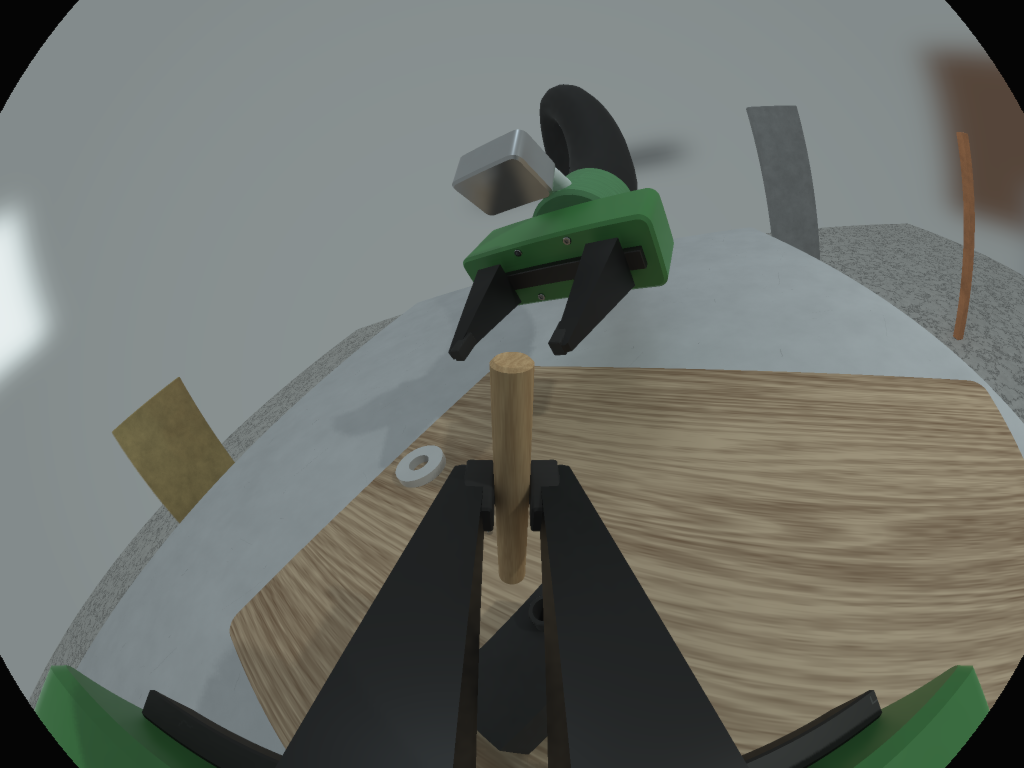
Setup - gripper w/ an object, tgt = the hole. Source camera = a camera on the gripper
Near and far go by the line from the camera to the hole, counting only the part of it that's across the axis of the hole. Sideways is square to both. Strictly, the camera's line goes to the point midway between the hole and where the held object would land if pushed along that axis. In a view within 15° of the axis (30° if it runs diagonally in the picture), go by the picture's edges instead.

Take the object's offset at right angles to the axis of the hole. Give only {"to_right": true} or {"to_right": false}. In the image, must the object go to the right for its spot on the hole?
{"to_right": true}
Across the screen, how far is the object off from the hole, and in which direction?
2.7 mm to the left
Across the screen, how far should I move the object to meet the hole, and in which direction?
2.7 mm to the right
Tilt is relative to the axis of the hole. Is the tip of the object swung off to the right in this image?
No.
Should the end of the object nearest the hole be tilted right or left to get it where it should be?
right
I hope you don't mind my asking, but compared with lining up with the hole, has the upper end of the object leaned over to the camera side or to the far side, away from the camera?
Camera side
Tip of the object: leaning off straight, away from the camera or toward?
Away
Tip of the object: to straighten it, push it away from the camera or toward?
Toward
